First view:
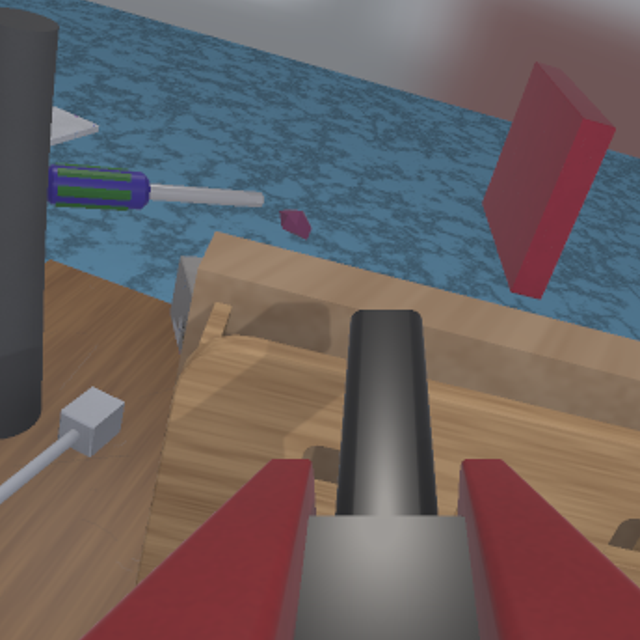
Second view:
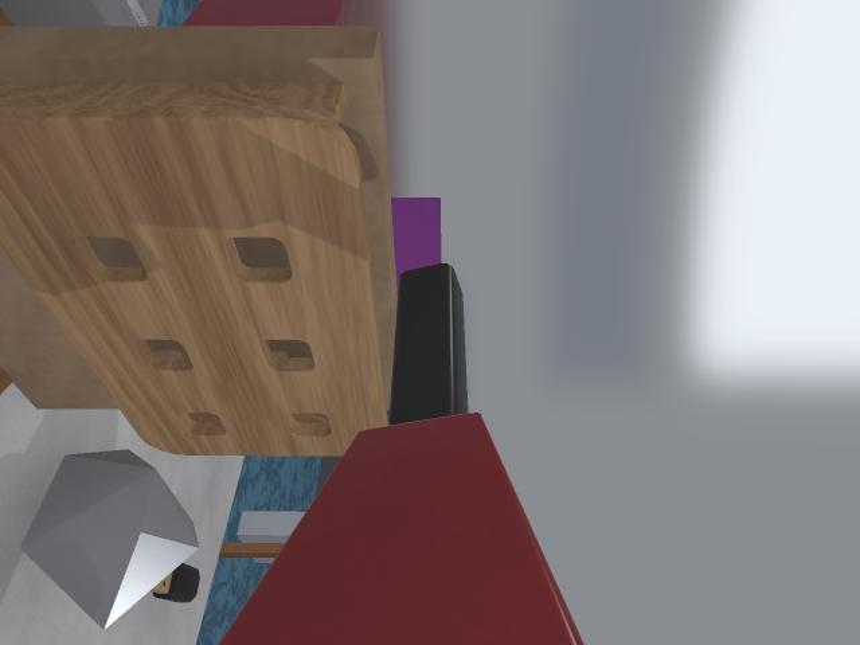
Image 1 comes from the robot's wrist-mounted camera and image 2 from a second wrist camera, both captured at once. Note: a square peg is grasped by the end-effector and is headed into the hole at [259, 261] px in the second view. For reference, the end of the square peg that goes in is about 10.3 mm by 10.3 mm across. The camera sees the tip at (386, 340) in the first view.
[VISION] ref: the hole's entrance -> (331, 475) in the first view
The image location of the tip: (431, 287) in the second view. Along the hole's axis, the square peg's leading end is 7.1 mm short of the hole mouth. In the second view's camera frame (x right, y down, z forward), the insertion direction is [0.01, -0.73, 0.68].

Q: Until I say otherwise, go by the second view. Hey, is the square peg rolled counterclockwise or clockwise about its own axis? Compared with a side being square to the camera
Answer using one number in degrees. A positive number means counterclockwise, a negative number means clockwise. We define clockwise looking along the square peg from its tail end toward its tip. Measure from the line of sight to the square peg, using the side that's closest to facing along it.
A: +17
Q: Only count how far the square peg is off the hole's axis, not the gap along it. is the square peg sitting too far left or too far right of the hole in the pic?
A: too far right
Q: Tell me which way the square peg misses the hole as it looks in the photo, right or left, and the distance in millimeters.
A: Right, 32.5 millimeters
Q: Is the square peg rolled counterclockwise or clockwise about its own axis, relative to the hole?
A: Counterclockwise
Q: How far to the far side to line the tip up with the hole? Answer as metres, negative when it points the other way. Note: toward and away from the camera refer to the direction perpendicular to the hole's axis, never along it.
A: +0.0079
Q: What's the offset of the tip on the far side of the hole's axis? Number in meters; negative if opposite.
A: -0.0079
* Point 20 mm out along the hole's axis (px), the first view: (322, 569)
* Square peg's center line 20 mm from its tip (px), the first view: (386, 429)
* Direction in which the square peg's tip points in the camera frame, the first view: [0.01, -0.46, 0.89]
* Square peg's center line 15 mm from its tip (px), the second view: (430, 349)
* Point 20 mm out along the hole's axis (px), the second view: (233, 338)
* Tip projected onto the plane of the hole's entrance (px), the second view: (431, 262)
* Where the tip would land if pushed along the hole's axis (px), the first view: (386, 315)
